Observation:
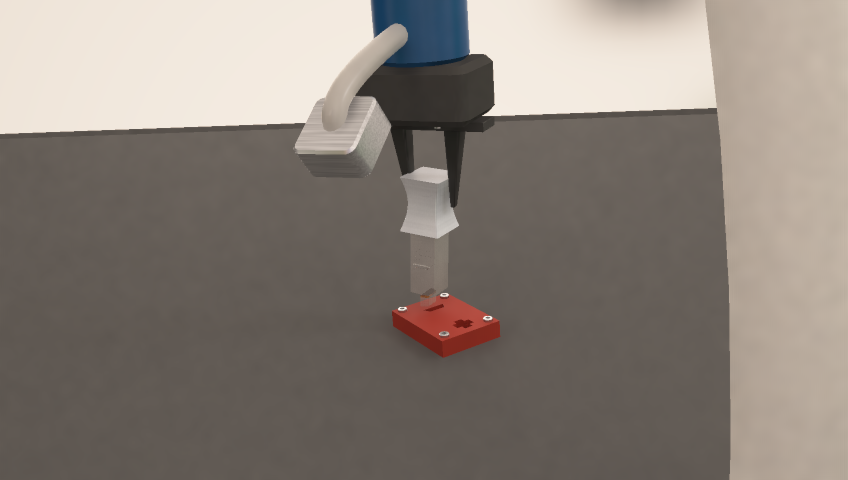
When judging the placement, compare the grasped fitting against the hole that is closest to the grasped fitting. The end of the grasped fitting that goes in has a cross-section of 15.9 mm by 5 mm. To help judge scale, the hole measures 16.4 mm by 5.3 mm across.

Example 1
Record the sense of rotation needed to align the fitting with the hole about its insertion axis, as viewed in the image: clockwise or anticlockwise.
clockwise

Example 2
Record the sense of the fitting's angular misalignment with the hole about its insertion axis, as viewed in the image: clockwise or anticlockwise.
anticlockwise

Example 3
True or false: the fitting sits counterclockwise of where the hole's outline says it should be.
True.

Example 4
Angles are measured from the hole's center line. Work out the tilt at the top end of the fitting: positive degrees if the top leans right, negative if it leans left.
+4°

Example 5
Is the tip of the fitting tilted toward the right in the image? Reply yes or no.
no

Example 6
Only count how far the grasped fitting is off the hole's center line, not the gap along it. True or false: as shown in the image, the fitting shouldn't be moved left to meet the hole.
True
